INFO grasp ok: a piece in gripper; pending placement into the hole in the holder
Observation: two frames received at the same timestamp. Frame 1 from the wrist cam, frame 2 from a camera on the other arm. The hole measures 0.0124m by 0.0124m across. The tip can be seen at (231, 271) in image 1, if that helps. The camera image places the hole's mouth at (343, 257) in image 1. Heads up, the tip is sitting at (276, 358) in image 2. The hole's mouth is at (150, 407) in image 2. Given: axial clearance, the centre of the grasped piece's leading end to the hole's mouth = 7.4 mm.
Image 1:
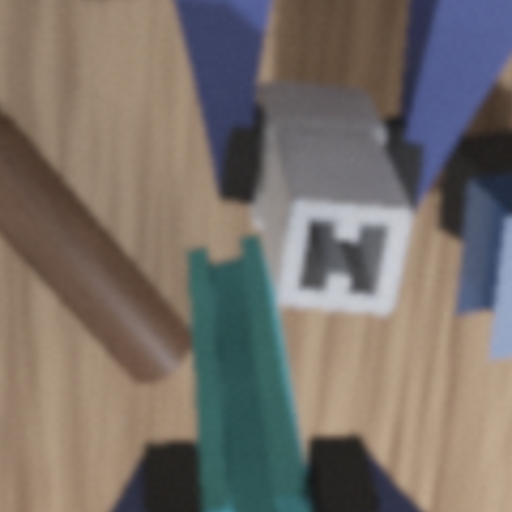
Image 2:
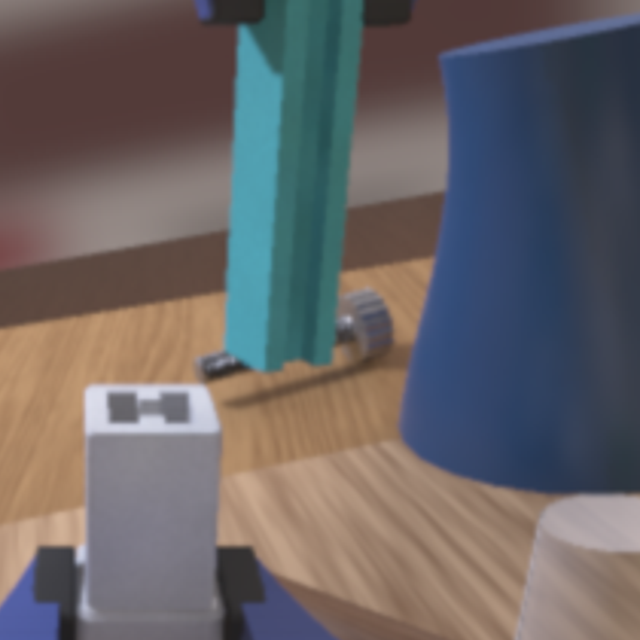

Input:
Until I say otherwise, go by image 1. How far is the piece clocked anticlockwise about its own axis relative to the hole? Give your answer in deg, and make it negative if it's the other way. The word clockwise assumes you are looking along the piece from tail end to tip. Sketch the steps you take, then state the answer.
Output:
Across its tip, its midline runs from (195, 280) to (267, 263)
Matched to the hole, that would run from (194, 268) to (268, 274)
So it's rolled about 21° anticlockwise
Answer: 21
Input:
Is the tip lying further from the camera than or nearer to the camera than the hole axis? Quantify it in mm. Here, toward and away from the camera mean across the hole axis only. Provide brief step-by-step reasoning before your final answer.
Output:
Image 1: tip at (231, 271), hole at (343, 257)
Image 2: tip at (276, 358), hole at (150, 407)
Let g be the gap along the axis, d the offset away from image 1's camera, and s the offset to the right in image 1
s ≈ -16.7 mm
In image 1 it looks -2.6 mm out along the axis: 0.5 g + 0.86 d + 0.08 s = -2.6
In image 2 it looks 7.3 mm out along the axis: 0.93 g + 0.34 d - 0.15 s = 7.3
Solving: g = 7.2 mm, d = -5.7 mm
Answer: Nearer, 5.7 mm
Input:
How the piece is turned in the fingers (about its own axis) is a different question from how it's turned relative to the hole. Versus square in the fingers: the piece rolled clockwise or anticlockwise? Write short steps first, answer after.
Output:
Across its tip, its midline runs from (195, 280) to (267, 263)
Square in the fingers, that would run from (194, 273) to (268, 270)
So it's rolled about 13° anticlockwise
Answer: Anticlockwise
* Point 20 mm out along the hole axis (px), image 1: (364, 327)
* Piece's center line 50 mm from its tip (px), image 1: (259, 504)
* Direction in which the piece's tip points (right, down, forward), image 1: [-0.02, -0.44, 0.90]
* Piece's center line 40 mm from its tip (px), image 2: (296, 59)
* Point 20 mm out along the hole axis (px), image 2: (153, 271)
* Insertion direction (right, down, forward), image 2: [0.00, 0.94, 0.33]
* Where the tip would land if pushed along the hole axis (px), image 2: (273, 407)
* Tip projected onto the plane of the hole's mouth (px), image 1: (228, 248)
